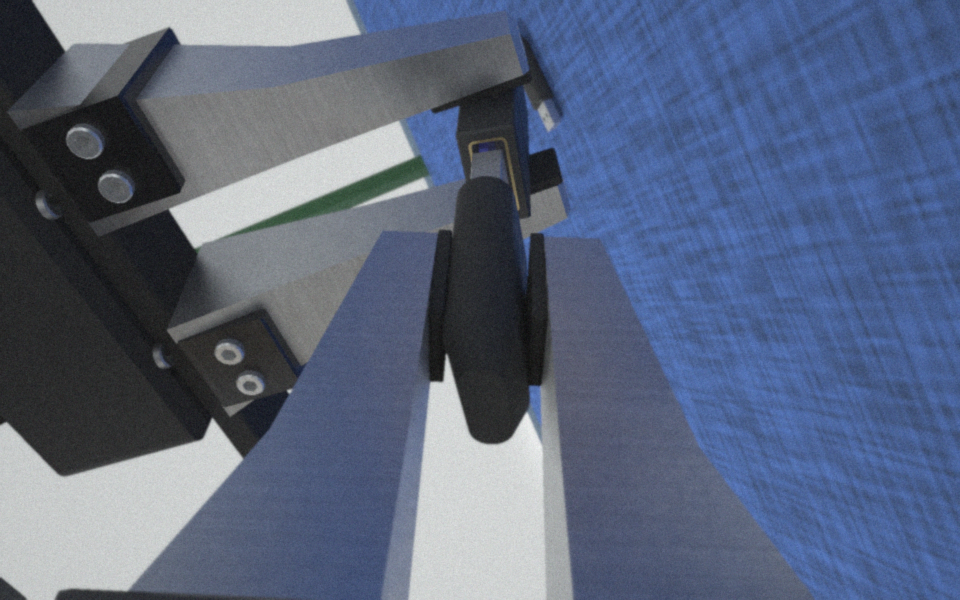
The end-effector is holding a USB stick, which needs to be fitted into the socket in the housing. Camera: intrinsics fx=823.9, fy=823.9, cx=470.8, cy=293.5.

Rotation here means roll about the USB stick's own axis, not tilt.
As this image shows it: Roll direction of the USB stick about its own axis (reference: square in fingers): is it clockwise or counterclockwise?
counterclockwise

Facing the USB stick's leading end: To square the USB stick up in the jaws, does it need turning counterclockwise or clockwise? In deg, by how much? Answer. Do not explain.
counterclockwise, 11.9°

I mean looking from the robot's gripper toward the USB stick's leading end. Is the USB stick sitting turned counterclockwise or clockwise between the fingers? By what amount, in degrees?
counterclockwise, 11.9°
